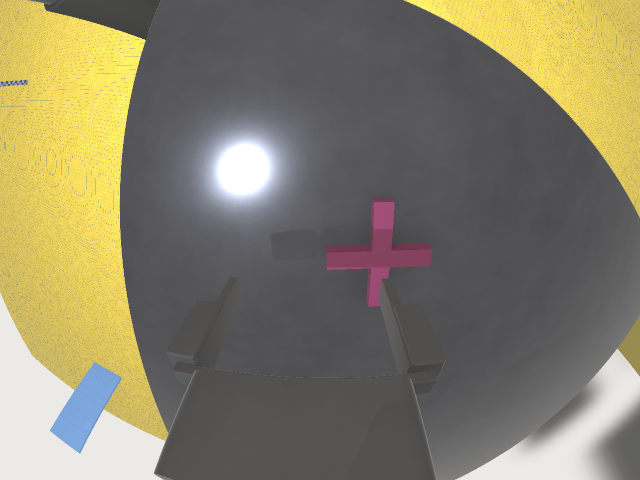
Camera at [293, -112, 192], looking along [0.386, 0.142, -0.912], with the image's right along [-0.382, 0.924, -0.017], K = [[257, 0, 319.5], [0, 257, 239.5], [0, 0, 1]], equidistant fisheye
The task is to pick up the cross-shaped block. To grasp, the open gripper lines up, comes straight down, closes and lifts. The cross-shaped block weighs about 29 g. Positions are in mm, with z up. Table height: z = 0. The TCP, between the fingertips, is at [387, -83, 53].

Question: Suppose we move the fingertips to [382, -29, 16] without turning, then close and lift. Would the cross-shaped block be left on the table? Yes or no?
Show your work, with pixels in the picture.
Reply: Open fingertips: [318, 278] and [427, 276]
Their height above the table: 16 mm
Way in: clear.
Between the pads: nothing. They close 4 mm short of it.
Answer: Yes

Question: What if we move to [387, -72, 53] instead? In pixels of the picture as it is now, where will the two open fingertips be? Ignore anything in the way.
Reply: [255, 292] and [393, 292]

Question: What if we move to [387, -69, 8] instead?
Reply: [271, 262] and [383, 262]
